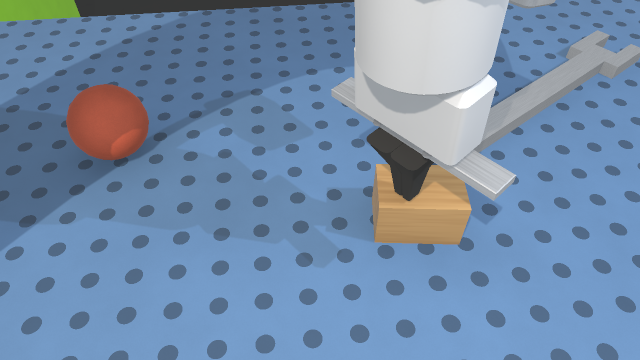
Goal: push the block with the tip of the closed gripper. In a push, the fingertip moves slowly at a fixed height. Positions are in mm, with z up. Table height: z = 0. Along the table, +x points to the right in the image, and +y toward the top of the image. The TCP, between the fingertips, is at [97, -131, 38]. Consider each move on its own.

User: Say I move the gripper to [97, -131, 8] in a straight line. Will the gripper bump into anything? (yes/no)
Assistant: yes

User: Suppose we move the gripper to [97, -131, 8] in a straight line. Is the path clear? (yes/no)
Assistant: no

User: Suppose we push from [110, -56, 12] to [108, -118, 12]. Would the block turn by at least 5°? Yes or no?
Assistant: No

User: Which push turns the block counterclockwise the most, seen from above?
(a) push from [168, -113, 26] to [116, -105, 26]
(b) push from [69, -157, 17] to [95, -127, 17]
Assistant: (a)

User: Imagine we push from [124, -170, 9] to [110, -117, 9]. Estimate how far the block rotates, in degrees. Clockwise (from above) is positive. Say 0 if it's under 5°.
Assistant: -31

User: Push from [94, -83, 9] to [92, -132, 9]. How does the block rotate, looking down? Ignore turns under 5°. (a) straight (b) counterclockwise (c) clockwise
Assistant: b
